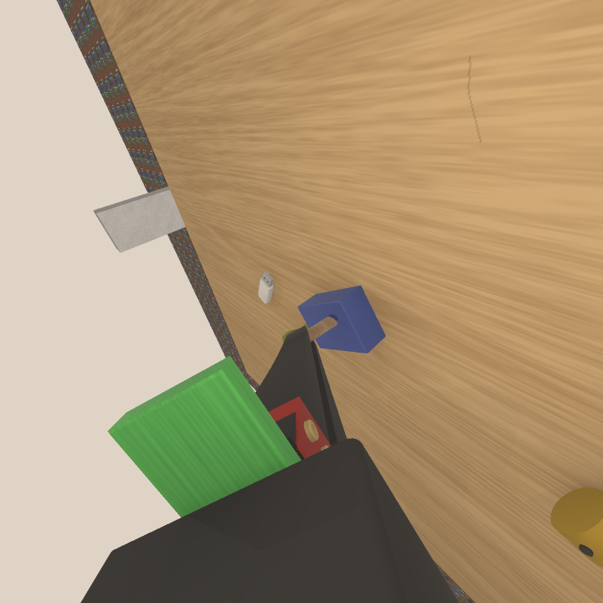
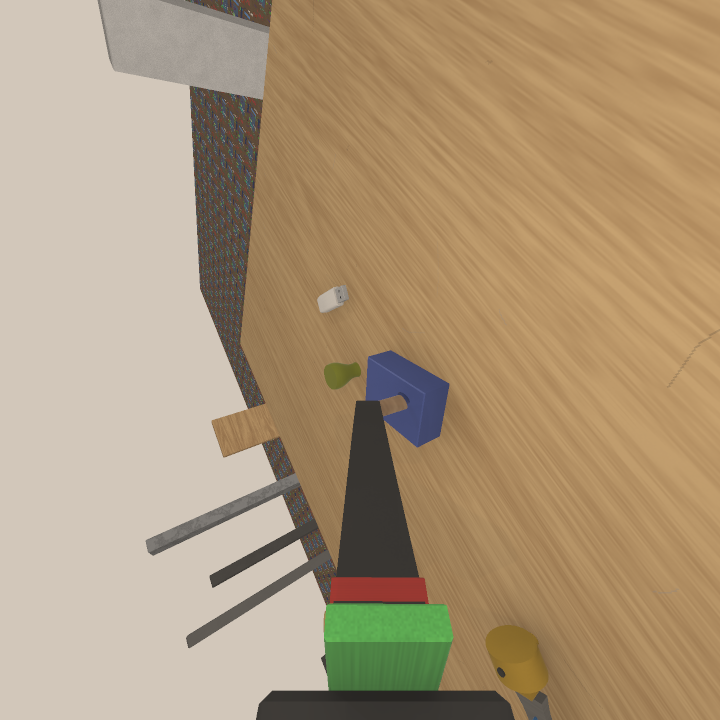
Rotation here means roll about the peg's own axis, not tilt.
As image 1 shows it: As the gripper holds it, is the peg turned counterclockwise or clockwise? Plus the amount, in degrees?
clockwise, 29°
